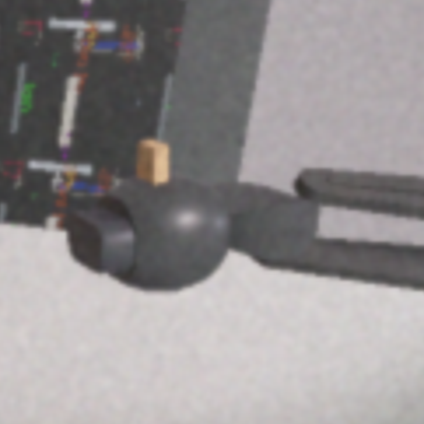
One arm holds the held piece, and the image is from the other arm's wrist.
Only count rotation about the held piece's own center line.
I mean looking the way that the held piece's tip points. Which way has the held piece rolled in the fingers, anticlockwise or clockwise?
clockwise
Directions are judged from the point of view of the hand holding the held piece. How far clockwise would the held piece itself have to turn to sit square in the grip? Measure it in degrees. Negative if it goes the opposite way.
-30
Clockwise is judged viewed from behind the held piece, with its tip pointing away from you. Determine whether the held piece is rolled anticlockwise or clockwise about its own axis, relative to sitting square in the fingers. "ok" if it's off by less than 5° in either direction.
clockwise
